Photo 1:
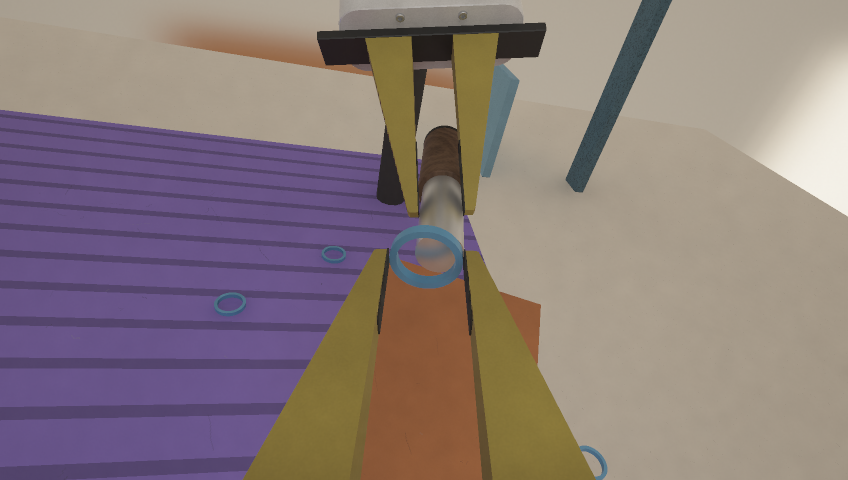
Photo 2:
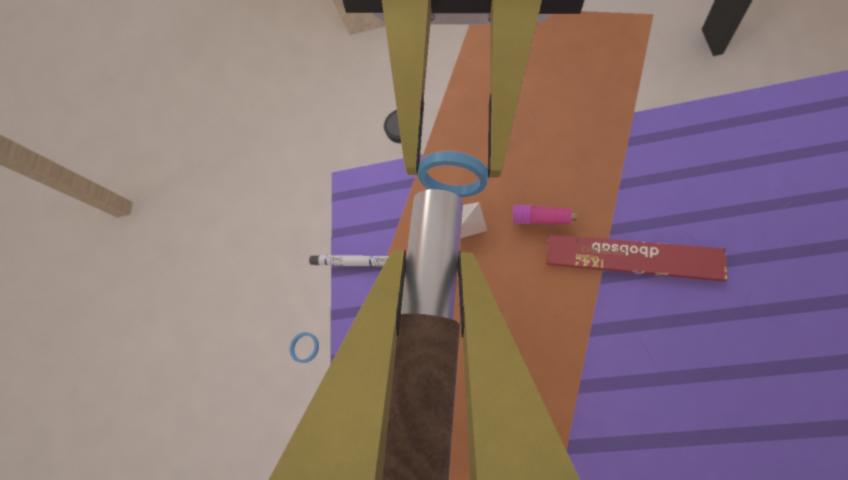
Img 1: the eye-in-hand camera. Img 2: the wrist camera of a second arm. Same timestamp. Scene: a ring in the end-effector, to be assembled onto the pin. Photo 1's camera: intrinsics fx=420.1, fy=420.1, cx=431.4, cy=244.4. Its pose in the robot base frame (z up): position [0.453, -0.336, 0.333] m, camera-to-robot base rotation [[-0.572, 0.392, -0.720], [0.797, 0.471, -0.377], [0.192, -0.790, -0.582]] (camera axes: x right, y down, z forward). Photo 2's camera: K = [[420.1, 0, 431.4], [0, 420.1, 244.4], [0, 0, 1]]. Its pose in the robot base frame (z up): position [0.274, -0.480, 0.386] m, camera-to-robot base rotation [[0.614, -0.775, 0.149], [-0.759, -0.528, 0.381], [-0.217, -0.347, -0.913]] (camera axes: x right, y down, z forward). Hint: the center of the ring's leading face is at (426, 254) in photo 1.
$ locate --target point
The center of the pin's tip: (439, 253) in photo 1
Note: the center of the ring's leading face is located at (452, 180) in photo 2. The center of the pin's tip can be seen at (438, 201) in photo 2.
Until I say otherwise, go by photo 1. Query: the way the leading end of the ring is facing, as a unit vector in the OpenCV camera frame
[0.09, -0.61, 0.79]
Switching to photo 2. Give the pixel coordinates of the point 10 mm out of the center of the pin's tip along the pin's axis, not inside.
(440, 181)
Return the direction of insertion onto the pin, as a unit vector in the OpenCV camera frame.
[-0.10, 0.93, -0.35]
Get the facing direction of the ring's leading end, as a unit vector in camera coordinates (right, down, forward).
[-0.14, 0.92, -0.36]
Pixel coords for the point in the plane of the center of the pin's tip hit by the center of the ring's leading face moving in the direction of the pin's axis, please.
(450, 196)
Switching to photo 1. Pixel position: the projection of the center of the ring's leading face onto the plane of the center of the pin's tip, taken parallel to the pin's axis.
(427, 243)
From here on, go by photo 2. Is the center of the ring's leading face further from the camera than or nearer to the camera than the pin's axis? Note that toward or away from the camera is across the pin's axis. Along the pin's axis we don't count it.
Nearer
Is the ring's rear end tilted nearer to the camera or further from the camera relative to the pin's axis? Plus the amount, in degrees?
0.7° further
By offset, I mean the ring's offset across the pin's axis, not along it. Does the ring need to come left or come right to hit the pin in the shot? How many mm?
Left, 5.0 mm
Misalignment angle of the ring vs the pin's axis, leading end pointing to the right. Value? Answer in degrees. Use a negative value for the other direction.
-2.6
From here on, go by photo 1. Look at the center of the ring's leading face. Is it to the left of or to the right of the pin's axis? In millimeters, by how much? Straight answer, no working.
5.5 mm left
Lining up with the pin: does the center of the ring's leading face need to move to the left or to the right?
Right
